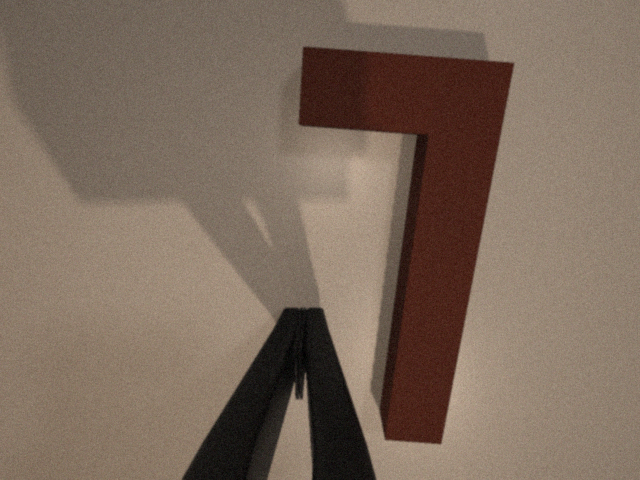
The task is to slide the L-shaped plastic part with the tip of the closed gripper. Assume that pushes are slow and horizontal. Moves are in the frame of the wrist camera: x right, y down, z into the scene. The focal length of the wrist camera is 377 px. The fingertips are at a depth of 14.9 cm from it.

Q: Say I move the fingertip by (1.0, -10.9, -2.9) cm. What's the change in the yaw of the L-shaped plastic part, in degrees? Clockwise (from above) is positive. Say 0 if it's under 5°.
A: 18
